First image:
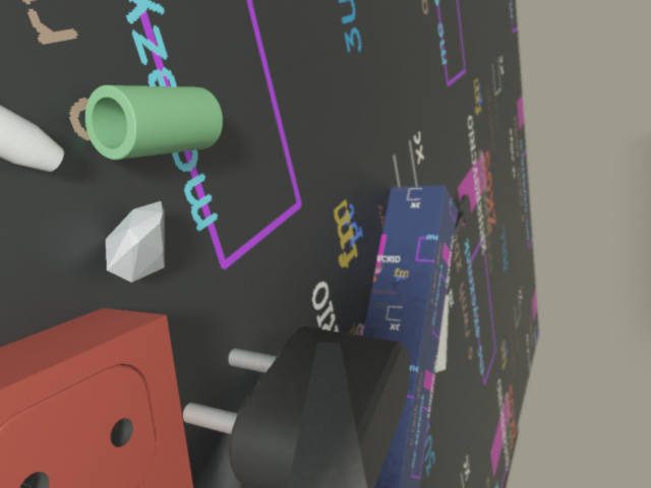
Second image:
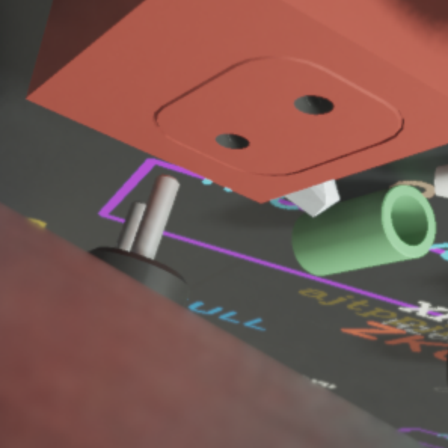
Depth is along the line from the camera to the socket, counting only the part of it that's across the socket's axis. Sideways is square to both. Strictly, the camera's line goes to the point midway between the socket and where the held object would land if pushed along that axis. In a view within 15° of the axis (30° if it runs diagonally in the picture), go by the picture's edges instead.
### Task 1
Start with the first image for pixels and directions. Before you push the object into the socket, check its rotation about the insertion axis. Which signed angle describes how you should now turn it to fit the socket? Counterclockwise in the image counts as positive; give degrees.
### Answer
-16°

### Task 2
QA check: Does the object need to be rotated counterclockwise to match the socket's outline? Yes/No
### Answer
No

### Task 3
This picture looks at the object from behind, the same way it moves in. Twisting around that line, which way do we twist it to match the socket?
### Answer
Clockwise.

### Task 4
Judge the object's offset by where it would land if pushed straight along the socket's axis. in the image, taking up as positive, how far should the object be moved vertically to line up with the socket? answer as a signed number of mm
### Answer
-20 mm

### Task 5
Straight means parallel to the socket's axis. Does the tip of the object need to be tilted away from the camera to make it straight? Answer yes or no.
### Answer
yes

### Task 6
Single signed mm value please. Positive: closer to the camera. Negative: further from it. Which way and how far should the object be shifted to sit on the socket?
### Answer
26

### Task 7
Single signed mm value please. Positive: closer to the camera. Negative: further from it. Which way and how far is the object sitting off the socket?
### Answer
-26
